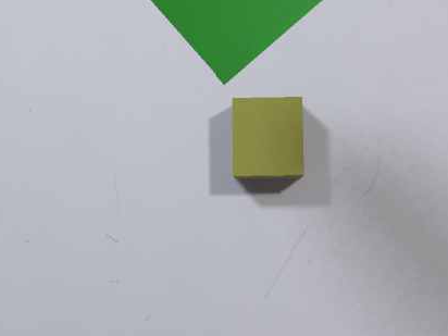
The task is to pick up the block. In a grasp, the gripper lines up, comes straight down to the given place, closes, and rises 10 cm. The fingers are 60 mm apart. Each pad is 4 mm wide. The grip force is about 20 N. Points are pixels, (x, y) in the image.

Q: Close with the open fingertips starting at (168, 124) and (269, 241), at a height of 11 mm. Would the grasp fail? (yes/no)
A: yes
